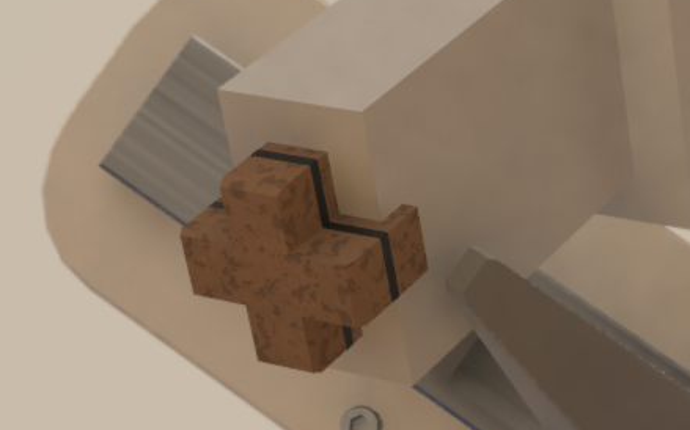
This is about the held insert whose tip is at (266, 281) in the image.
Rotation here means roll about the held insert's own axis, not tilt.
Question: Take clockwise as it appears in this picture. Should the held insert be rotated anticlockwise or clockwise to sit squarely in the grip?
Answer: clockwise
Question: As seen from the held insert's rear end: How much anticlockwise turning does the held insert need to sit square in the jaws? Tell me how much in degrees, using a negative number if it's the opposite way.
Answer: +26
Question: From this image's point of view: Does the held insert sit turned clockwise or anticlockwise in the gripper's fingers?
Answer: anticlockwise
